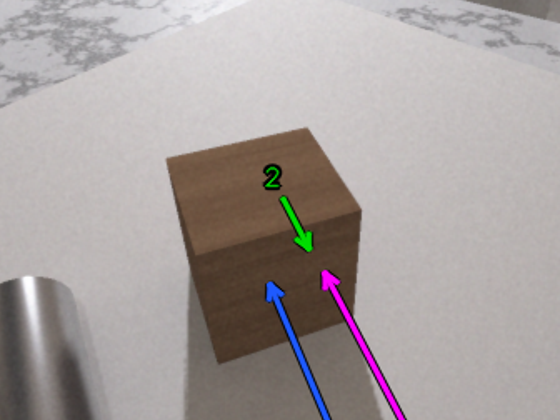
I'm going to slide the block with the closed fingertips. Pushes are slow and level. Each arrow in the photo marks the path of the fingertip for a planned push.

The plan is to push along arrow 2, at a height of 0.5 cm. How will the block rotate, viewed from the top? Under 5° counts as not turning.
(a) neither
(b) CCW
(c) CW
c
